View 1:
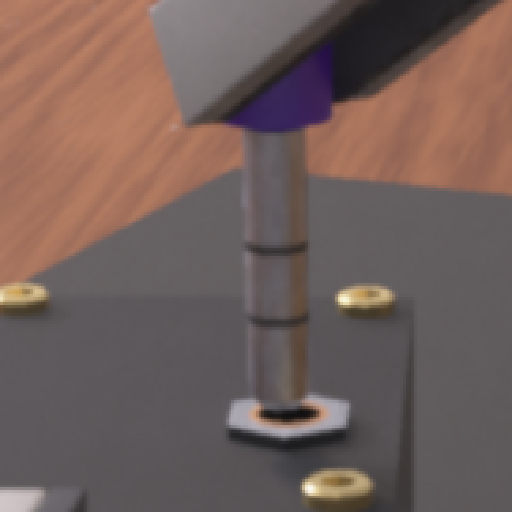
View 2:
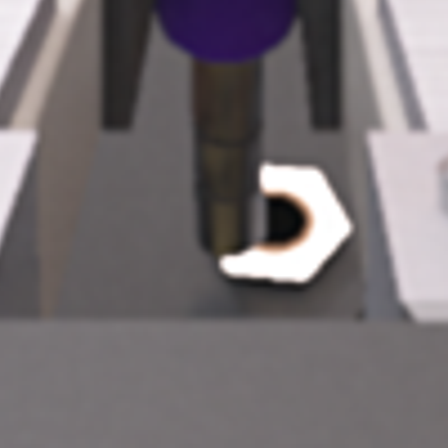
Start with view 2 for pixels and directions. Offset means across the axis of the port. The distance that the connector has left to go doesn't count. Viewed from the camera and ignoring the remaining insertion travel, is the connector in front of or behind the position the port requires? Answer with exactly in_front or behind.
in_front
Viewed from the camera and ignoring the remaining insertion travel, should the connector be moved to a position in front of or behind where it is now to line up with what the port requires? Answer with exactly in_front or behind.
behind
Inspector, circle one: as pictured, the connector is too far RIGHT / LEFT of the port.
Left
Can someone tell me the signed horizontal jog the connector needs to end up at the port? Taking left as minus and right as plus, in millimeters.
+4.1 mm
